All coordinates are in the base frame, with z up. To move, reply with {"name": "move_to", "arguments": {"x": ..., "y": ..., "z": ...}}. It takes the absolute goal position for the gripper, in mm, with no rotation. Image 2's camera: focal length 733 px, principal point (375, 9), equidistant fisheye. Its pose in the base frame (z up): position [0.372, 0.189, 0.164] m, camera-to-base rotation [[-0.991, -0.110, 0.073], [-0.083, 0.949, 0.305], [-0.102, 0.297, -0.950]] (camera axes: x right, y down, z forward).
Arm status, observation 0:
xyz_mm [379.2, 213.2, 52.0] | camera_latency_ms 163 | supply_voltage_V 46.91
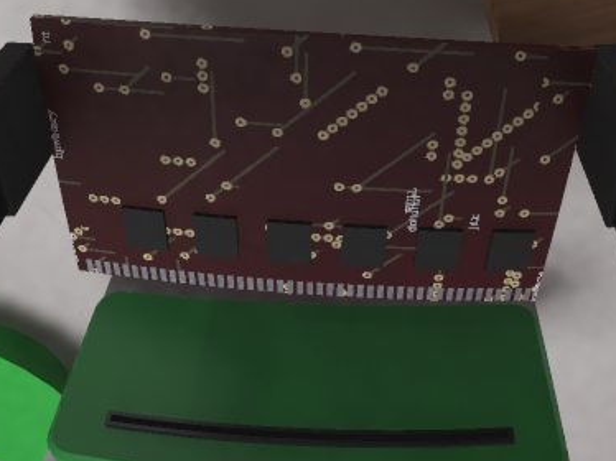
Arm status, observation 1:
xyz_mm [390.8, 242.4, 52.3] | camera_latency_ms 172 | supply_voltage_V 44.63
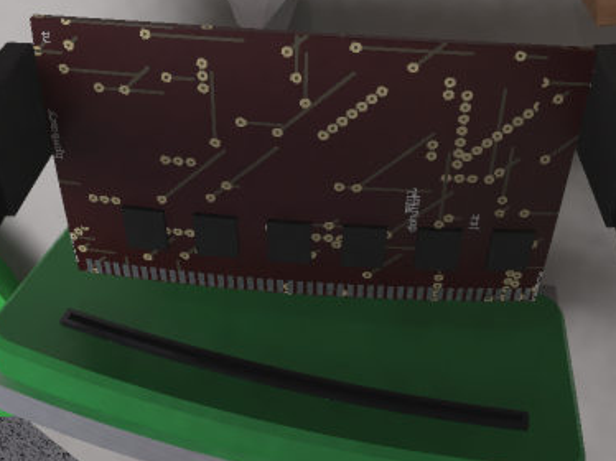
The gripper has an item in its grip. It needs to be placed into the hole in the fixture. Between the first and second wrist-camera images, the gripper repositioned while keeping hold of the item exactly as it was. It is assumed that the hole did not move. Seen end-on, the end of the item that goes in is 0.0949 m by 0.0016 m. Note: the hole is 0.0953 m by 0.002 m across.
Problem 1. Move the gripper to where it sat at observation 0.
{"name": "move_to", "arguments": {"x": 379.2, "y": 213.2, "z": 52.0}}
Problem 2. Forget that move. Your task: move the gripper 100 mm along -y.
{"name": "move_to", "arguments": {"x": 390.8, "y": 142.4, "z": 52.3}}
